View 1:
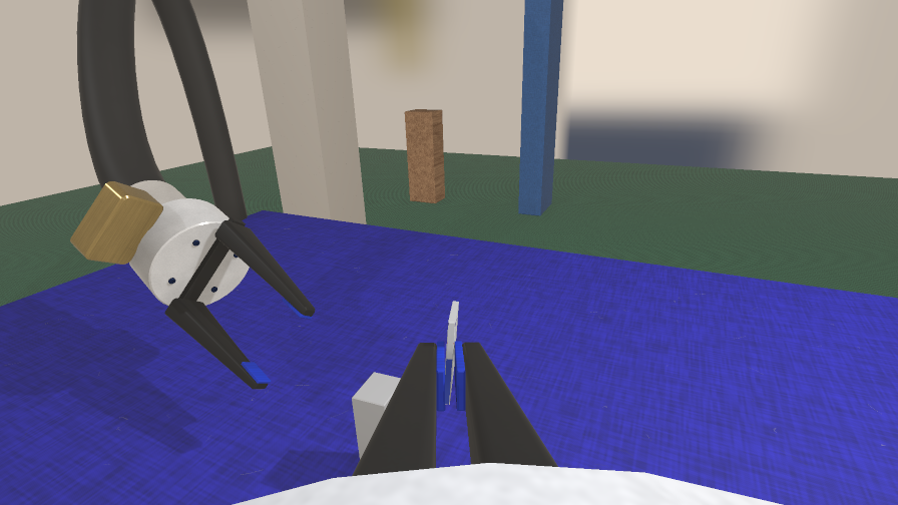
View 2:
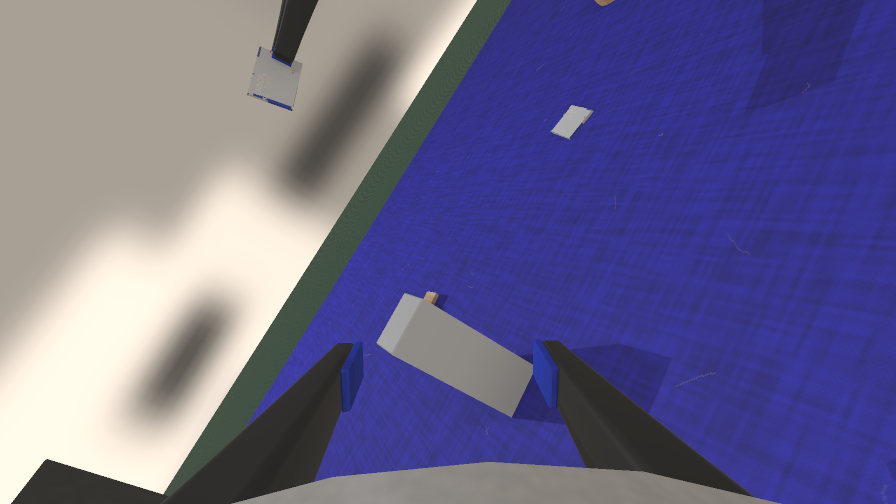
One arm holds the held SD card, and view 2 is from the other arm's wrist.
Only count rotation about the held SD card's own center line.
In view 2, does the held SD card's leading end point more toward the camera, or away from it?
Toward
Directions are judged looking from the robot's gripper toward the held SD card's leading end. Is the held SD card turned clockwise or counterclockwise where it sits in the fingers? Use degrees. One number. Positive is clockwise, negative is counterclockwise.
4
